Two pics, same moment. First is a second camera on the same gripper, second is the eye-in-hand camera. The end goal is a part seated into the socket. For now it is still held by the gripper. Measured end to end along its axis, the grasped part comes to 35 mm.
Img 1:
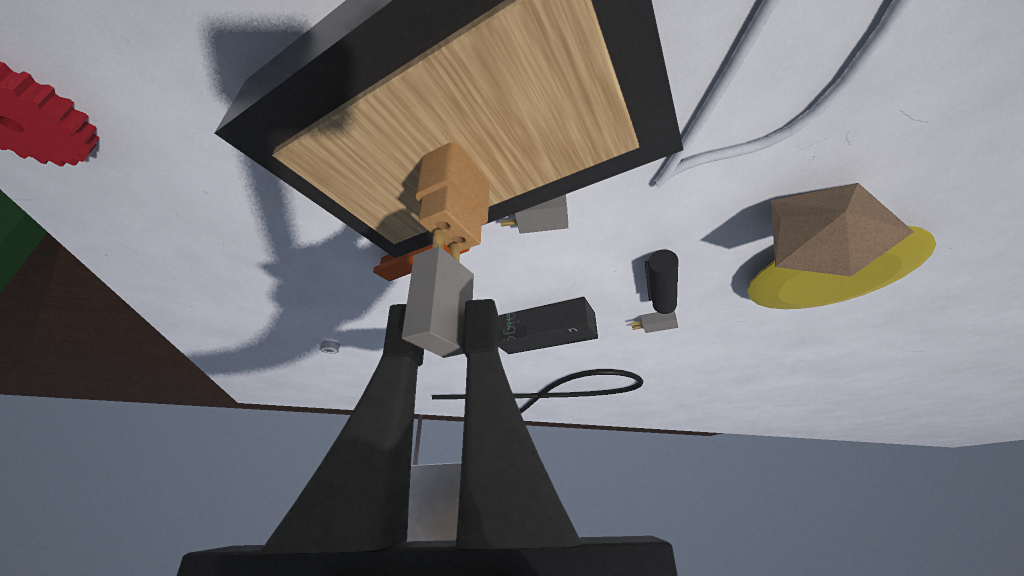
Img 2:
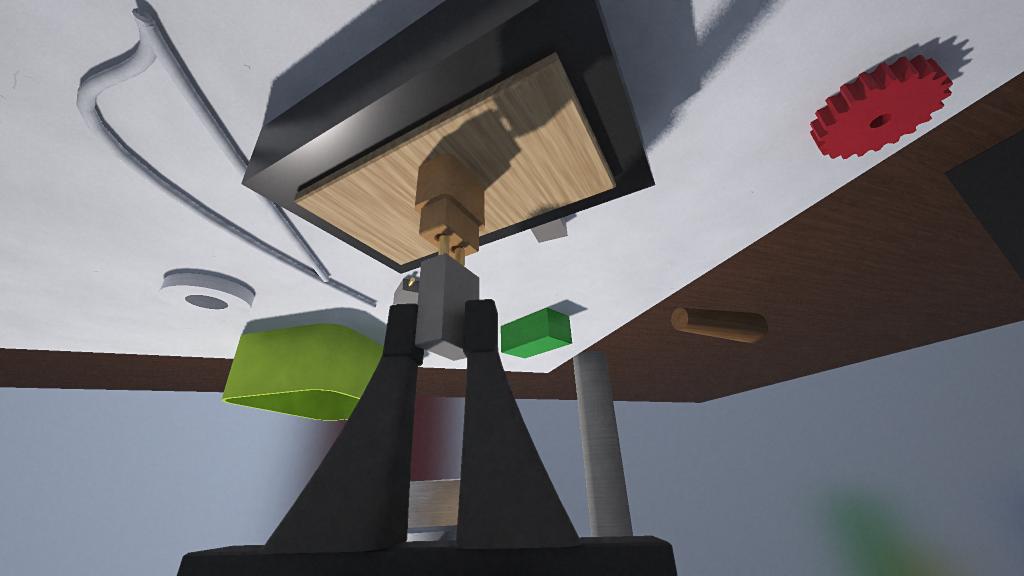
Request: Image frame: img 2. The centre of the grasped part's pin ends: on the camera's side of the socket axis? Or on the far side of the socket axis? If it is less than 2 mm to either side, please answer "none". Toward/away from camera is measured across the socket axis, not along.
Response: none

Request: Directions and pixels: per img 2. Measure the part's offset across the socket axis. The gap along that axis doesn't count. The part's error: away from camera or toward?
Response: Toward the camera.
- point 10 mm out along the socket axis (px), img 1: [448, 260]

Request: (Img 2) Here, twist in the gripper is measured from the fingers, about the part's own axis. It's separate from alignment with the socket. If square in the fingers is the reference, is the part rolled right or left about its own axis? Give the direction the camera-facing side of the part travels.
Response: left

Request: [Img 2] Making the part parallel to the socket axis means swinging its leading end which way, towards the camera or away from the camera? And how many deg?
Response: towards, 1°

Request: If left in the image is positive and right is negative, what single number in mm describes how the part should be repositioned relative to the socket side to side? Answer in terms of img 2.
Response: +1 mm
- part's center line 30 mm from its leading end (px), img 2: [448, 334]

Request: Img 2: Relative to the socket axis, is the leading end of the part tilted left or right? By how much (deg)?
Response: 0°

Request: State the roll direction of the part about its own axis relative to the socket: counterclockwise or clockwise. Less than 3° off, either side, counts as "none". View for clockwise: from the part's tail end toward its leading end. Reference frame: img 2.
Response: none
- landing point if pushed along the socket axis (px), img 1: [448, 236]
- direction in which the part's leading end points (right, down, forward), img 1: [-0.01, -0.87, 0.50]
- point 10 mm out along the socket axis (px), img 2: [448, 271]
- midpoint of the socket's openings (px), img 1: [450, 233]
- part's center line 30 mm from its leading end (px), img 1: [438, 329]
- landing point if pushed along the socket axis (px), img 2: [452, 241]
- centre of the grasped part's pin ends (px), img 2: [452, 244]
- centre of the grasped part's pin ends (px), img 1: [447, 239]
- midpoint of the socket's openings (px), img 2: [450, 243]
